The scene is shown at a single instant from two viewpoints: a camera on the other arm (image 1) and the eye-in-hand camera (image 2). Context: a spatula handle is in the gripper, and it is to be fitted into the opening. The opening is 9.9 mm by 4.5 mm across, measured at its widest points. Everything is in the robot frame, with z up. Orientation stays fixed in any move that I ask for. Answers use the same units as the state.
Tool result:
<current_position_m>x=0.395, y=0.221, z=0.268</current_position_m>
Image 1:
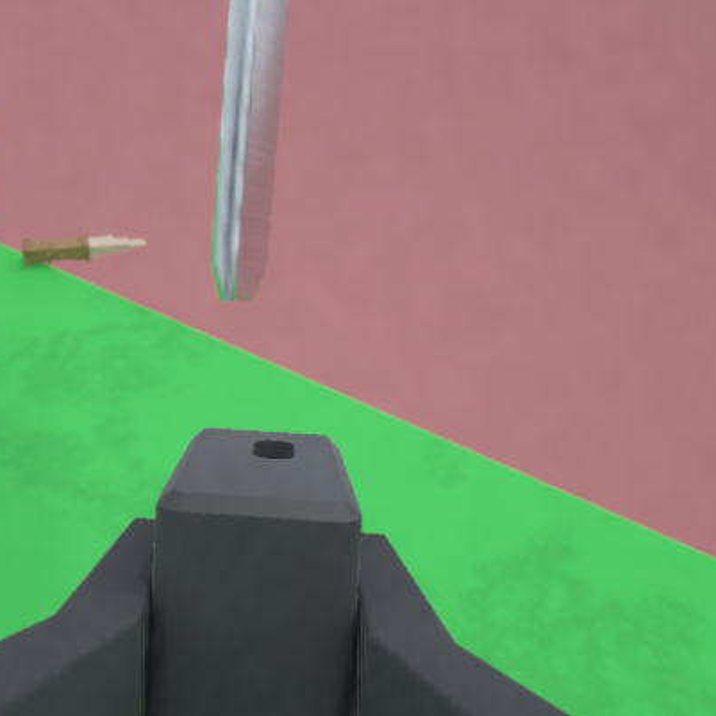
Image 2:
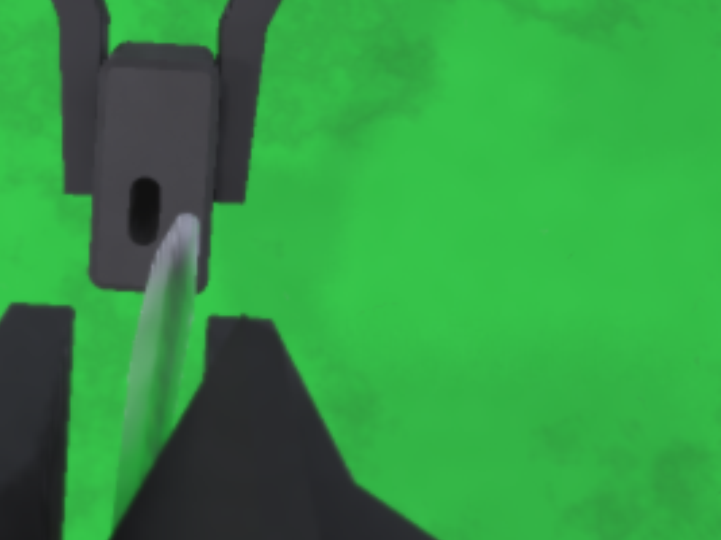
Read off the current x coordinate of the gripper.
0.395 m

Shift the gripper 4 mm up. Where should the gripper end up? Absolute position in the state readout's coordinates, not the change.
x=0.395, y=0.221, z=0.272
